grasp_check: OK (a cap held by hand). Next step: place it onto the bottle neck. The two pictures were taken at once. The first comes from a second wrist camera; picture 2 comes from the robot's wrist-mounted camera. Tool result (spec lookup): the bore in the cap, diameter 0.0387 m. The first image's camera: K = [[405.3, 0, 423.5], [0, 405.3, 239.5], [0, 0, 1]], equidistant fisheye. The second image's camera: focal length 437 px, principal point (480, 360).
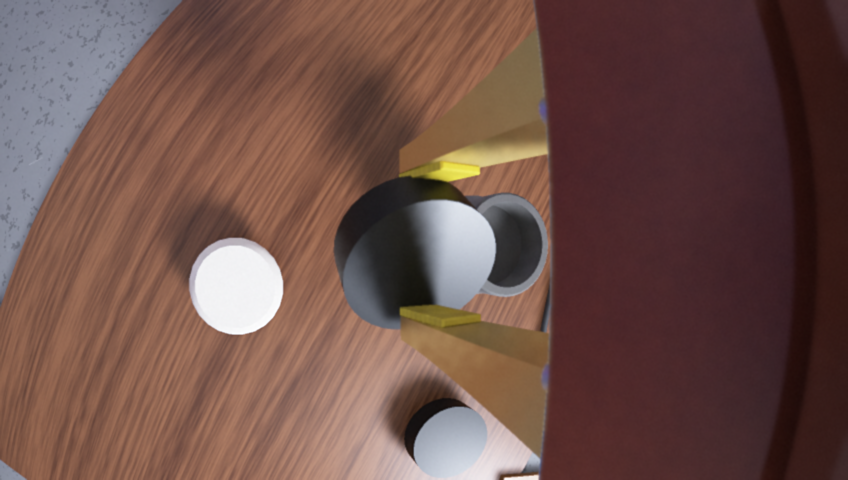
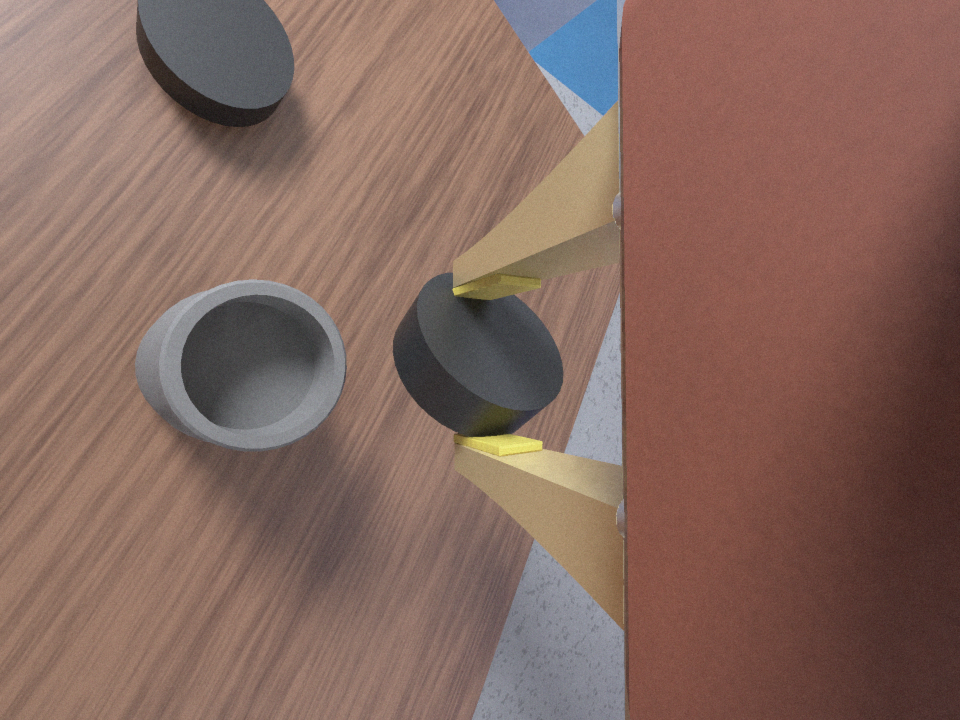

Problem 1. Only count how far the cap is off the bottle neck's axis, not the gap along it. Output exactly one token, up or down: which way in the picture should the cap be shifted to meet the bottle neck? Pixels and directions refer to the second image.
up
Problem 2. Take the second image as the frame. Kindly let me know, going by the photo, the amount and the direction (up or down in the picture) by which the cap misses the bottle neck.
Down, 0.8 mm
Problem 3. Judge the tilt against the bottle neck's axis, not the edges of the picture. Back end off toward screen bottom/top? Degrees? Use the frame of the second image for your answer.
Toward screen top, 34°
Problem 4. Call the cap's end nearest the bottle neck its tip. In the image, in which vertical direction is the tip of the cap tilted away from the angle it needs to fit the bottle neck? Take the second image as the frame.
Down
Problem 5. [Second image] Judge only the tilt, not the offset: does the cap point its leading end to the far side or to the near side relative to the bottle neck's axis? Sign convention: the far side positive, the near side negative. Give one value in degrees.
1
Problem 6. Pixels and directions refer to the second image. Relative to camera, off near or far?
Far
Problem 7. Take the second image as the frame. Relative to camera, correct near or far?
Near
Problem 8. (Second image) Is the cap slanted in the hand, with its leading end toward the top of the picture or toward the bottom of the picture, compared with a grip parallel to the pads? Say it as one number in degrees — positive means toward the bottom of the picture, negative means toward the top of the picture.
34
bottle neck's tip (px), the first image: (509, 244)
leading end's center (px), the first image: (406, 241)
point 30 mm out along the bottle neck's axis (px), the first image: (565, 244)
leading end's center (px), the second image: (466, 368)
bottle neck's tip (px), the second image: (265, 365)
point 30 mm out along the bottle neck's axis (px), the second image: (313, 364)
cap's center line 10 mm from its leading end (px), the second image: (486, 345)
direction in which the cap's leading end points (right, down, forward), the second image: [-0.52, 0.57, 0.64]
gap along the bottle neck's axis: 14.9 mm
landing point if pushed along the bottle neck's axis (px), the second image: (434, 368)
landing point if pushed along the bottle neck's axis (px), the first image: (390, 242)
